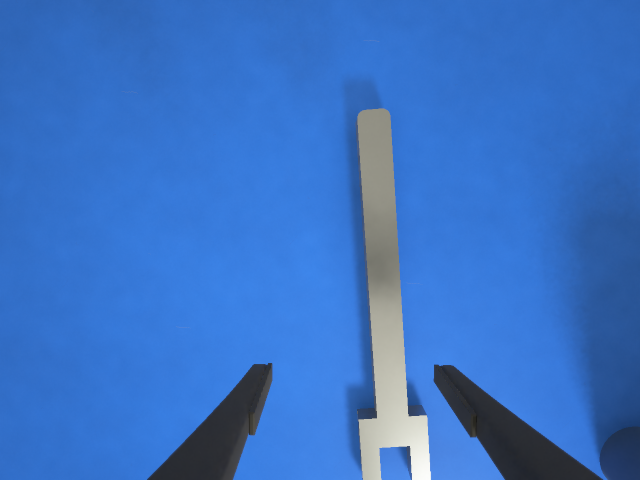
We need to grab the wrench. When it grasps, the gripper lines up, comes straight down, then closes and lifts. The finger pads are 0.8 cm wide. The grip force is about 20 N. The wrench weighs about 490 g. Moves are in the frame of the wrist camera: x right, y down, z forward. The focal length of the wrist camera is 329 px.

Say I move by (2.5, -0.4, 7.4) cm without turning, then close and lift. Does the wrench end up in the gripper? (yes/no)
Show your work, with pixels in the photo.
Open fingertips: (328, 319) and (433, 319)
Their height above the table: 0.4 cm
Way in: clear.
The fingers overlap it by 0.7 cm from their tips.
Width at the pads: 2.0 cm
Once gripped, the pads press on it head-on.
Weight: about 490 g
Center of mass: (385, 319), 0.1 cm horizontally from the middle of where it's gripped
The pads can hold that.
Answer: yes

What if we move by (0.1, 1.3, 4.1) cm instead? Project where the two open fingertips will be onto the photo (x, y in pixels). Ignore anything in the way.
(285, 365) and (409, 366)

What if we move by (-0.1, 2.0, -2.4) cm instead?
(259, 453) and (453, 455)

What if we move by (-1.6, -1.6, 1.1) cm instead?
(241, 327) and (390, 327)

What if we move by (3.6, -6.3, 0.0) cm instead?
(356, 222) and (518, 222)
